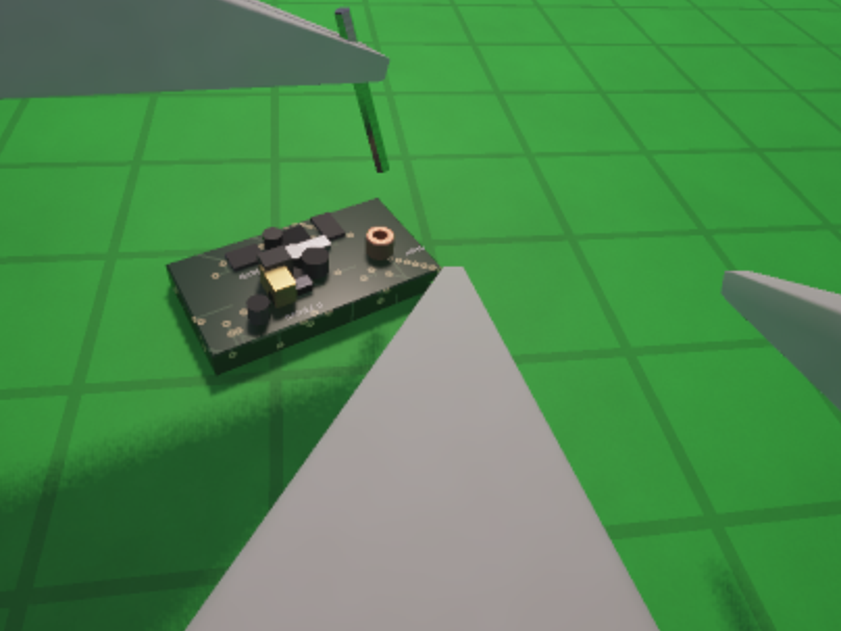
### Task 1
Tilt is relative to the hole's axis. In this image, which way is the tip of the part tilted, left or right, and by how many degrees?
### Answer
Right, 15.3 degrees
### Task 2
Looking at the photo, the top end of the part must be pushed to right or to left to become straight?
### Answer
right
